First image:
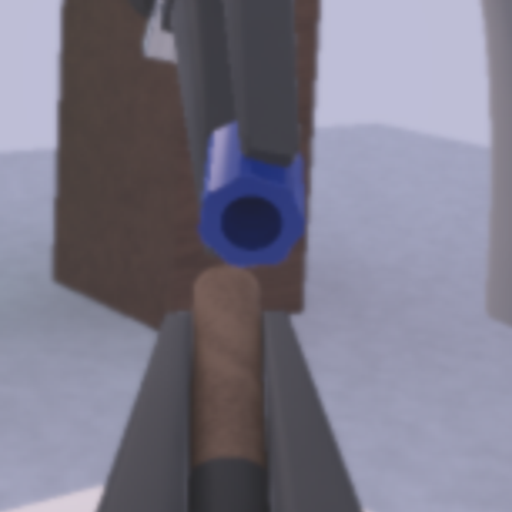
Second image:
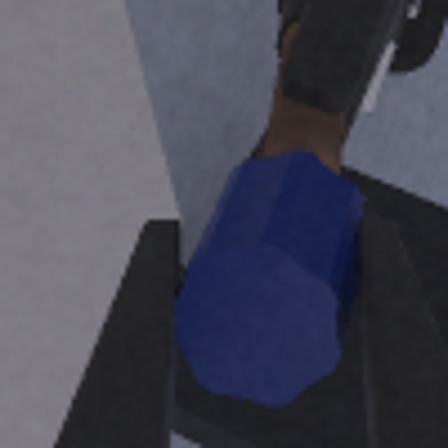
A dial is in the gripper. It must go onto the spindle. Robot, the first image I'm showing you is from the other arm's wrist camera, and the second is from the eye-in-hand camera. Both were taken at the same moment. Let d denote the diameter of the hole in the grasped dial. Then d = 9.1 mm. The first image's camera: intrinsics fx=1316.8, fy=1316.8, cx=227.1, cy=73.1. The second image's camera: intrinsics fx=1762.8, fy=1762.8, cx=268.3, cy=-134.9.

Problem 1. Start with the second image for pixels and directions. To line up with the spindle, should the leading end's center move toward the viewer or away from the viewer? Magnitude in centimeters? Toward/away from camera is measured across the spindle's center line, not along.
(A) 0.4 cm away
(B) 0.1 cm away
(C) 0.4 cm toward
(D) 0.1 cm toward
A
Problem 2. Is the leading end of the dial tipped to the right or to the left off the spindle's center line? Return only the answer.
Right
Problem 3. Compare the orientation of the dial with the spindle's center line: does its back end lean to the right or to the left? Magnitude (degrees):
Left, 5°
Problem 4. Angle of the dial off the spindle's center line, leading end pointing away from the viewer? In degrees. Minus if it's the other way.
+3
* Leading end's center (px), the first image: (251, 223)
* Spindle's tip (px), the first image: (226, 292)
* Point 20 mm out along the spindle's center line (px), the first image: (225, 208)
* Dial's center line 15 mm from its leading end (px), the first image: (252, 177)
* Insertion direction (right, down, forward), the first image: [0.01, 0.47, -0.88]
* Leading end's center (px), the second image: (291, 221)
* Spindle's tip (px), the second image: (300, 174)
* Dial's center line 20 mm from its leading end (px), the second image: (257, 318)
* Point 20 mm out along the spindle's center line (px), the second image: (288, 269)
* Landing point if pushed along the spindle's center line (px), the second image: (301, 142)
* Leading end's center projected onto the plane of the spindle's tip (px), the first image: (254, 297)
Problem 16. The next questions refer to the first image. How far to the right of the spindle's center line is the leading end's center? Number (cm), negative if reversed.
+0.4
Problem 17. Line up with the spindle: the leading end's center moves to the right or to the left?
Left
